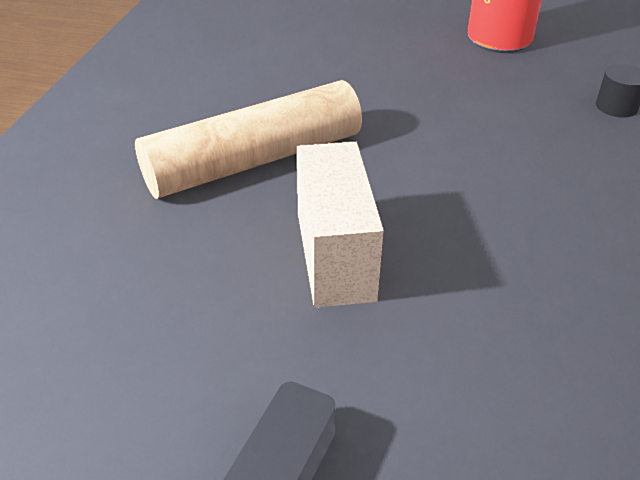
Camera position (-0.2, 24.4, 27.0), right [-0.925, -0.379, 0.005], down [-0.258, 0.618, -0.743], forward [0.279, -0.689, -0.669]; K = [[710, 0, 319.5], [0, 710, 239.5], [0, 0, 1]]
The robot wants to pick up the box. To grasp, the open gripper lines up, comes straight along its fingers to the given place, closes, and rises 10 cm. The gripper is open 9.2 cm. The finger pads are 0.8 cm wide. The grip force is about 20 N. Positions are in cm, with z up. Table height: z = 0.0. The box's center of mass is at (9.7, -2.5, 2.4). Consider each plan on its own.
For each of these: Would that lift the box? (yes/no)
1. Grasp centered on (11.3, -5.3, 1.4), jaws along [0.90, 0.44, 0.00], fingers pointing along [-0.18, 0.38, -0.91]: yes
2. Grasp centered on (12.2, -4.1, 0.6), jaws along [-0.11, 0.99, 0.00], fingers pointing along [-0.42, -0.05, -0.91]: no
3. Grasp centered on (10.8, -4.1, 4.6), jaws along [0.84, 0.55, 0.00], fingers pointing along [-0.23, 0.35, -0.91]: yes
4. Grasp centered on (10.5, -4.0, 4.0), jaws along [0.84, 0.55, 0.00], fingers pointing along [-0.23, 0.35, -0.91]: yes
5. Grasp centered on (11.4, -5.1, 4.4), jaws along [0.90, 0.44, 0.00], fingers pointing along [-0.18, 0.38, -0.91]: yes
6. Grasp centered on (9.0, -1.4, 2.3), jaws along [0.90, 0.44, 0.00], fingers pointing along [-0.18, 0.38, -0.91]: yes
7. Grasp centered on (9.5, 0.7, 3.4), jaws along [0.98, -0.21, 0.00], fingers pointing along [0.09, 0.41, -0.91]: no
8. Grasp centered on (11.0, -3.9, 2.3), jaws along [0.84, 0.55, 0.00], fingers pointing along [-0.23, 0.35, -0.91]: yes
